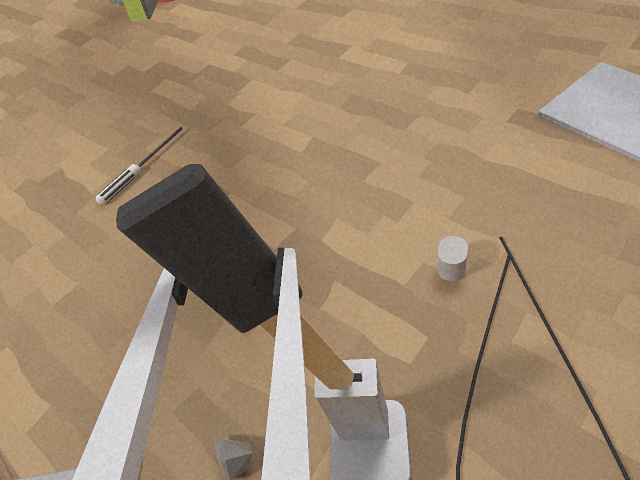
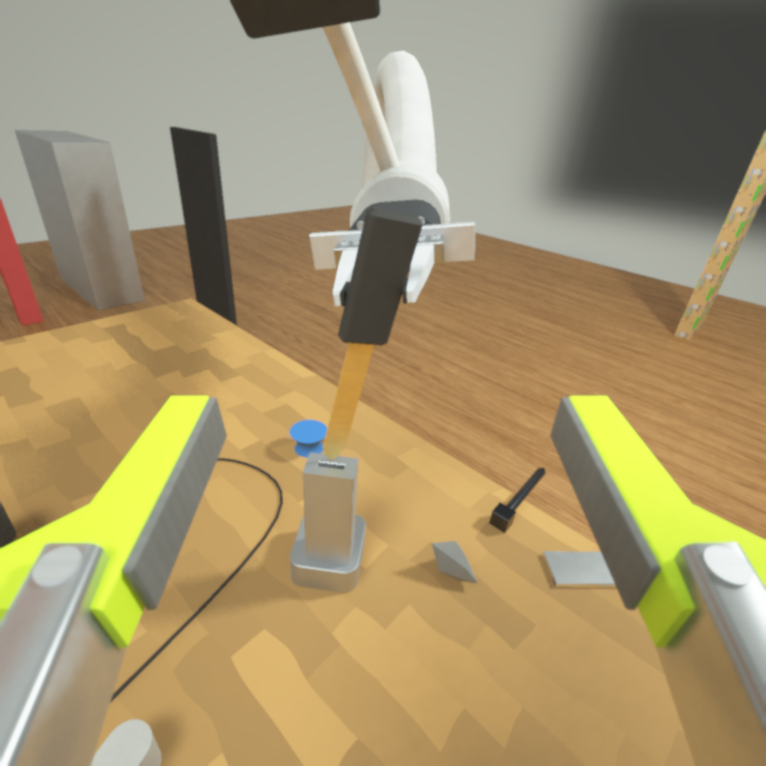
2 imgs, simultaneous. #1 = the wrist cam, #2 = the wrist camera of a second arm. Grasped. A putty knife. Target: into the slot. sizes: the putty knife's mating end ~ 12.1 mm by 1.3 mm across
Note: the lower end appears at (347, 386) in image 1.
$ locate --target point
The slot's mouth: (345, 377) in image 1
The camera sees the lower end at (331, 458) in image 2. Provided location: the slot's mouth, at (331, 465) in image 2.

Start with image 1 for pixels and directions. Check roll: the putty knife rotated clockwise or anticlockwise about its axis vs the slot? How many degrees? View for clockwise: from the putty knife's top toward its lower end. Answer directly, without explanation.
25 degrees anticlockwise
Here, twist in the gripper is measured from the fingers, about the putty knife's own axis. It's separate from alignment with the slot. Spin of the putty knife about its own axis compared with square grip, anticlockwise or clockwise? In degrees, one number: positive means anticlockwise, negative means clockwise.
25
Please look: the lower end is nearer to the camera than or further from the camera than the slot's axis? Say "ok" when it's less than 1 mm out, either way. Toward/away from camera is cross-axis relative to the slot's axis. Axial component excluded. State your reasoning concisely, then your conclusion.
Image 1: lower end at (347, 386), slot at (345, 377)
Image 2: lower end at (331, 458), slot at (331, 465)
Let g be the gap along the axis, d the offset away from image 1's camera, and s the offset to the right in image 1
s ≈ -0.6 mm
In image 1 it looks -3.8 mm out along the axis: 0.38 g + 0.92 d = -3.8
In image 2 it looks 3.6 mm out along the axis: 0.74 g - 0.66 d - 0.11 s = 3.6
Solving: g = 0.8 mm, d = -4.5 mm
Answer: Nearer
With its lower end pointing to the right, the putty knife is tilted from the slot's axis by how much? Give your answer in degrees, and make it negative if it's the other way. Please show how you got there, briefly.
Lower end at (347, 386)
50 mm back along its center line: (301, 340)
If it were straight, that would be at (326, 336)
The difference has a component of 25.4 px to the left
At about 2.85 px/mm, that's 25.4 / 2.85 = 8.9 mm
Its top leans asin(8.9 / 50) = 10° that way, so its lower end points to the right
Answer: 10
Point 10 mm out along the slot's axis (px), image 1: (341, 369)
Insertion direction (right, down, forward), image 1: [0.19, 0.60, 0.78]
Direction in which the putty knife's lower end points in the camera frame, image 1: [0.37, 0.56, 0.74]
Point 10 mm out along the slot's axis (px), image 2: (331, 451)
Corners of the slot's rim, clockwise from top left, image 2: (318, 461), (344, 464), (343, 469), (317, 466)
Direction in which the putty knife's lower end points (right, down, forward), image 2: [-0.25, 0.82, 0.52]
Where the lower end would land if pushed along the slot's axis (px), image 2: (331, 459)
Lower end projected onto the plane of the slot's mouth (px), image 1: (347, 387)
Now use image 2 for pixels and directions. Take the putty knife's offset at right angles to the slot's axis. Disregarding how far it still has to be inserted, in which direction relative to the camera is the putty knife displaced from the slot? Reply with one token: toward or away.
away
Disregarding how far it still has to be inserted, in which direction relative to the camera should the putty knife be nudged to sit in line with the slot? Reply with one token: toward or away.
toward
